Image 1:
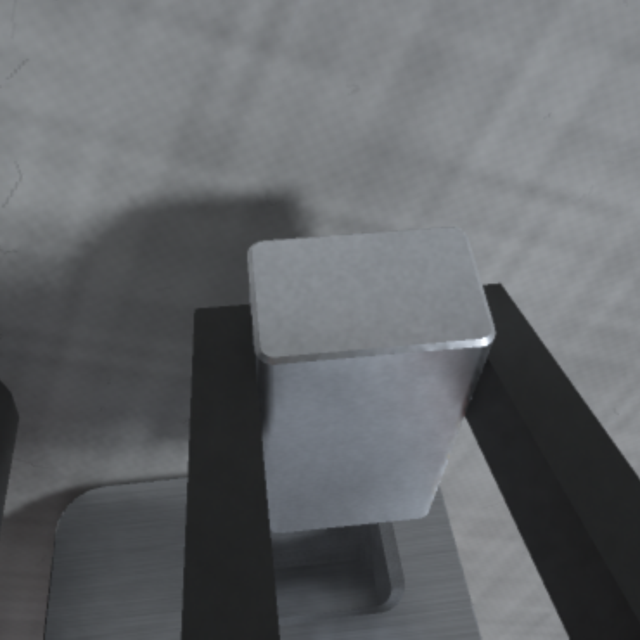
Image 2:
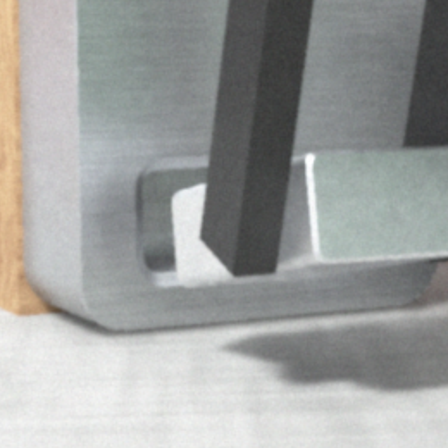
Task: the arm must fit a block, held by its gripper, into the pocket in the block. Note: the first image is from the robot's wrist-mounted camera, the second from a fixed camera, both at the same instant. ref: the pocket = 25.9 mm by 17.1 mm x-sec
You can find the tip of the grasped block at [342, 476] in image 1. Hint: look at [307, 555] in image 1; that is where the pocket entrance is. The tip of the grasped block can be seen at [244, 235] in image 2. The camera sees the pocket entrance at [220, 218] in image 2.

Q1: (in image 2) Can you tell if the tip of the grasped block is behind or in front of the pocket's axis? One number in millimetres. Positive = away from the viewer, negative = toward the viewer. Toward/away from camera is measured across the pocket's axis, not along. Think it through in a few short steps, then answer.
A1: Image 2: tip at [244, 235], pocket at [220, 218]
Image 1: tip at [342, 476], pocket at [307, 555]
Let g be the gap along the axis, d the offset away from image 2's camera, and s the offset downward in image 2
s ≈ 1.7 mm
In image 2 it looks 4.2 mm out along the axis: 0.4 g + 0.91 d - 0.01 s = 4.2
In image 1 it looks 5.3 mm across the axis (right is positive): -0.99 d + 0.17 s = 5.3
Solving: g = 22.1 mm, d = -5.1 mm
Final answer: -5.1
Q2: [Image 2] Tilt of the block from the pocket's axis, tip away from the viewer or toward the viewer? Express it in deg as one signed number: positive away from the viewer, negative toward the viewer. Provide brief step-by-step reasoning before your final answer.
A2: Tip at [244, 235]
30 mm back along its center line: [327, 217]
If it were straight, that would be at [329, 257]
The difference has a component of 9.8 px toward the viewer
At about 6.28 px/mm, that's 9.8 / 6.28 = 1.6 mm
Its back end leans asin(1.6 / 30) = 3° that way, so its tip points away from the viewer
Final answer: 3
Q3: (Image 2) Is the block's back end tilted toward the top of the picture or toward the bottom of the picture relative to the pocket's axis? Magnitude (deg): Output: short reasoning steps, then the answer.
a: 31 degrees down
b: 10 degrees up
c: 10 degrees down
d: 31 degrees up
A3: Tip at [244, 235]
30 mm back along its center line: [327, 217]
If it were straight, that would be at [329, 257]
The difference has a component of 38.3 px toward the top of the picture
At about 7.08 px/mm, that's 38.3 / 7.08 = 5.4 mm
Its back end leans asin(5.4 / 30) = 10° that way, so its tip points toward the bottom of the picture
Final answer: b
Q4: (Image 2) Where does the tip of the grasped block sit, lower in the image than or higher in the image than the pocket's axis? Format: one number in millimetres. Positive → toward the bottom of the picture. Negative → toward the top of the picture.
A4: 1.7
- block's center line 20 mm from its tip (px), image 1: [350, 416]
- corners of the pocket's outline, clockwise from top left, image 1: [225, 516], [375, 500], [395, 598], [230, 618]
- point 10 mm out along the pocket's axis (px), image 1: [307, 524]
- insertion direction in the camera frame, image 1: [0.01, 0.76, 0.65]
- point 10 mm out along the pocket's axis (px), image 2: [244, 224]
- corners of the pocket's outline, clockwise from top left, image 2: [146, 171], [289, 163], [291, 264], [148, 275]
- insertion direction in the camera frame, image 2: [-0.45, -0.02, 0.89]
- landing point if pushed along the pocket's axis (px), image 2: [190, 222]
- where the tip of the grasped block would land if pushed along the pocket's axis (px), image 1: [339, 550]
